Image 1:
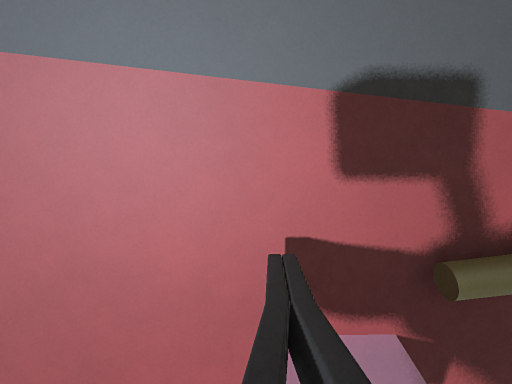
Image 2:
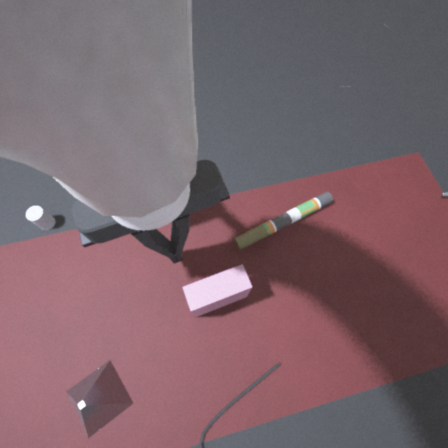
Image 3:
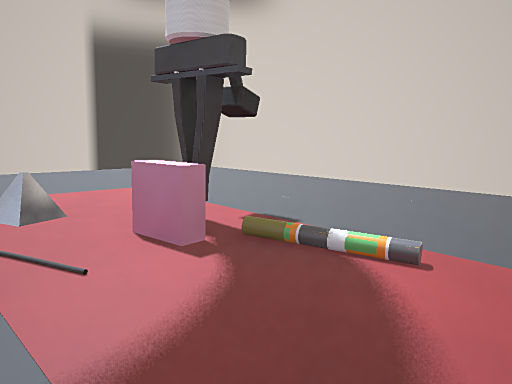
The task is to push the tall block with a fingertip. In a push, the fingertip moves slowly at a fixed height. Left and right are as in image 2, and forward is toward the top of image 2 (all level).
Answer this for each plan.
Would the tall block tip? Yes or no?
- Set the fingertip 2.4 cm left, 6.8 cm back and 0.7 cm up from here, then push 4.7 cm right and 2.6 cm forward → No
